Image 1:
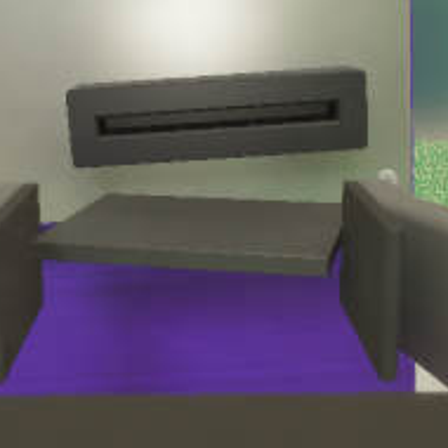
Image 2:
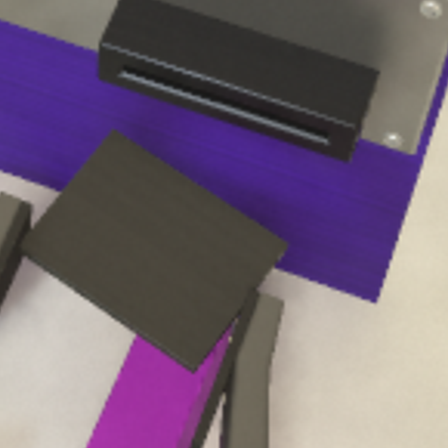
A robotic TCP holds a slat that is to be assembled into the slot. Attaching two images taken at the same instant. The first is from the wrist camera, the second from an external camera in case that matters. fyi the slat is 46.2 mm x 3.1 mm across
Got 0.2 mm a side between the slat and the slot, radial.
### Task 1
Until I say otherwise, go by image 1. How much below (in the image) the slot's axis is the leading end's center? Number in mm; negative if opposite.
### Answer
14

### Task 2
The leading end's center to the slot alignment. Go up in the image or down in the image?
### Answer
Up

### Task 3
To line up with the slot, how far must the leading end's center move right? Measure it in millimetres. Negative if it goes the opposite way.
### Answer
-1

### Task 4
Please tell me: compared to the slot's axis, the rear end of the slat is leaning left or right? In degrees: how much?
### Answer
Left, 14.3°

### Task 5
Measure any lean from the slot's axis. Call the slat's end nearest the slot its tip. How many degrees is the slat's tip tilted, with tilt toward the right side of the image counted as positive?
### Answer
14.3°

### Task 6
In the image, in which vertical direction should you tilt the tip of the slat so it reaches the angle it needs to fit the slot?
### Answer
Down

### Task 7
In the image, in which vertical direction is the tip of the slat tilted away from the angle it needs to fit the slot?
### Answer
Up

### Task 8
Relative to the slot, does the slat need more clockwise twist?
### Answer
No.

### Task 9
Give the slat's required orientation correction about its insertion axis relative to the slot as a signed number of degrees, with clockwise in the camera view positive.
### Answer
-3.3°
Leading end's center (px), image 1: x=225, y=206
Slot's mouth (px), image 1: x=217, y=119
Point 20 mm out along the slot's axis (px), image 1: x=220, y=132
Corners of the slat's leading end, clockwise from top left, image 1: x=107, y=193, x=351, y=203, x=351, y=220, x=107, y=208
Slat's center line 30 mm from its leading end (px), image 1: x=184, y=248
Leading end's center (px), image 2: x=199, y=187
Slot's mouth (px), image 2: x=223, y=103
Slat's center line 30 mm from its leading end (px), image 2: x=120, y=287
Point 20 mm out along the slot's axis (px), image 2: x=192, y=178
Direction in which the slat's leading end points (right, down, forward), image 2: [0.62, -0.68, 0.38]
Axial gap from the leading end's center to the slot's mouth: 14 mm
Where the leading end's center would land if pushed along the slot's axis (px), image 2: x=219, y=137
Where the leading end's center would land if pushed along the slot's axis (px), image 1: x=223, y=192
